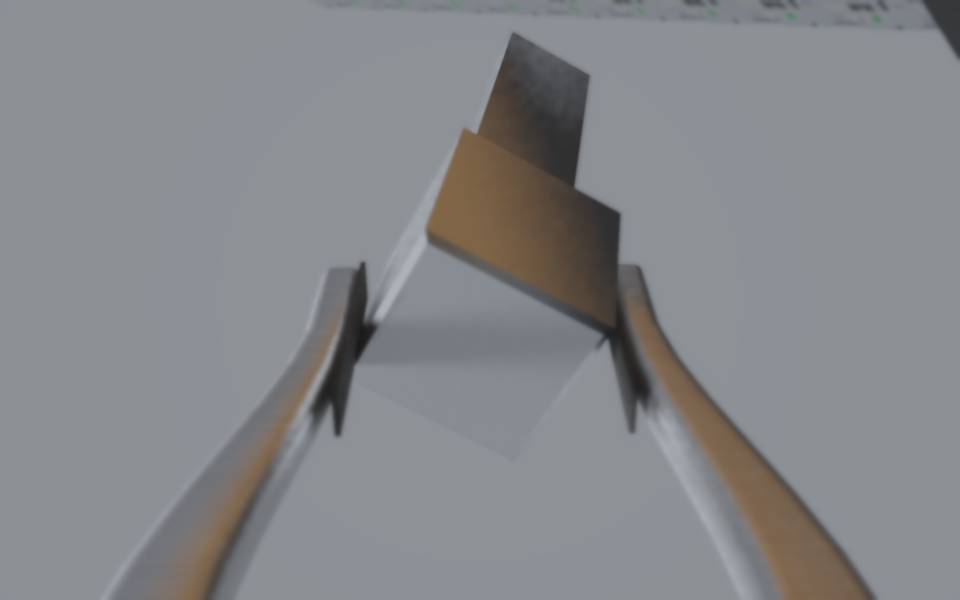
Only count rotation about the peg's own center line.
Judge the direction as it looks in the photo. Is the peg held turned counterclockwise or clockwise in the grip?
clockwise

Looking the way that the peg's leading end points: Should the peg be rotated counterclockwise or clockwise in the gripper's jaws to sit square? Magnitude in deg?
counterclockwise, 28 deg
